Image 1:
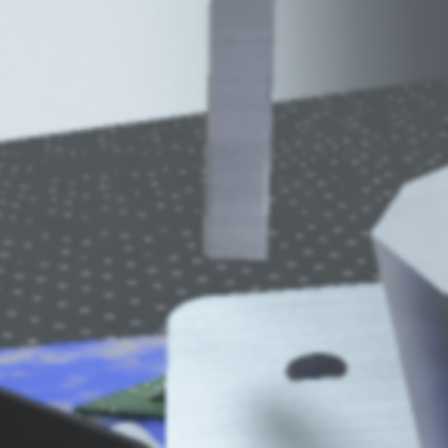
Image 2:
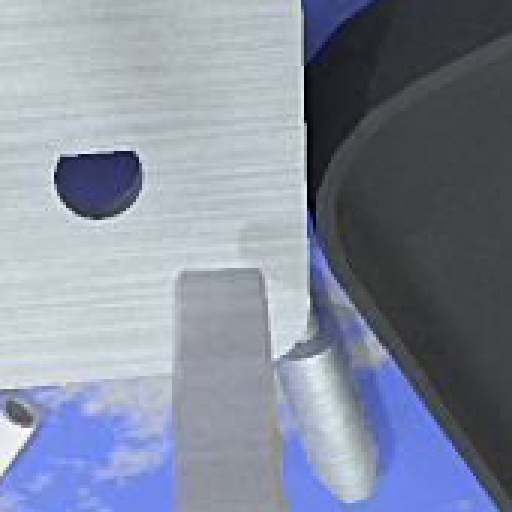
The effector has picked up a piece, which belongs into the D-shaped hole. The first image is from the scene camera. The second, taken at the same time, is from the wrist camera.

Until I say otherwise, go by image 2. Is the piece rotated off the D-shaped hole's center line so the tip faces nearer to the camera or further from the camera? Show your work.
If it were straight, the piece would be seen about 22° from end-on
It's seen about 27° from end-on
Its back end leans 27 - 22 = 5° further from the camera, so its tip points nearer to the camera
=> Nearer
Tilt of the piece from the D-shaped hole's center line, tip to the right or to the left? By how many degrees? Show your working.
Tip at (219, 292)
30 mm back along its center line: (225, 445)
If it were straight, that would be at (261, 413)
The difference has a component of 42.0 px to the left
At about 11.28 px/mm, that's 42.0 / 11.28 = 3.7 mm
Its back end leans asin(3.7 / 30) = 7° that way, so its tip points to the right
=> 7° right
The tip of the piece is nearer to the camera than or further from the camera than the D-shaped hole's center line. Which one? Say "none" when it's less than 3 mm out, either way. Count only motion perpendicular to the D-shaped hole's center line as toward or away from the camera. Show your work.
Image 2: tip at (219, 292), D-shaped hole at (98, 177)
Image 1: tip at (235, 251), D-shaped hole at (316, 369)
Let g be the gap along the axis, d the offset away from image 2's camera, and s the offset to the right in image 2
s ≈ 9.3 mm
In image 2 it looks 14.2 mm out along the axis: 0.3 g + 0.95 d - 0.08 s = 14.2
In image 1 it looks 19.2 mm out along the axis: 0.84 g + 0.53 d - 0.11 s = 19.2
Solving: g = 17.7 mm, d = 10.2 mm
=> Further
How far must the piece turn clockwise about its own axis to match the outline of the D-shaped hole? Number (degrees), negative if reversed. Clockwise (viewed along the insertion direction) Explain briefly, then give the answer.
Across its tip, its midline runs from (173, 294) to (266, 290)
Matched to the D-shaped hole, that would run from (173, 294) to (266, 290)
So it's rolled about 0°
=> 0
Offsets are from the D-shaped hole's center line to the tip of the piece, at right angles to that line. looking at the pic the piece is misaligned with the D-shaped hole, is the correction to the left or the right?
to the left
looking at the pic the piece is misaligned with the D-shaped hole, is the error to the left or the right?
to the right
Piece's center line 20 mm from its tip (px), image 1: (238, 129)
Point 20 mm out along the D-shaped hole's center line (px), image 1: (308, 258)
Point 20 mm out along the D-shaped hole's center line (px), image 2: (110, 235)
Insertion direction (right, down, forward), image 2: [-0.05, -0.38, 0.92]
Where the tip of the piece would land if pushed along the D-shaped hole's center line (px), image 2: (200, 237)
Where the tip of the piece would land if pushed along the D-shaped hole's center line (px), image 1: (244, 347)
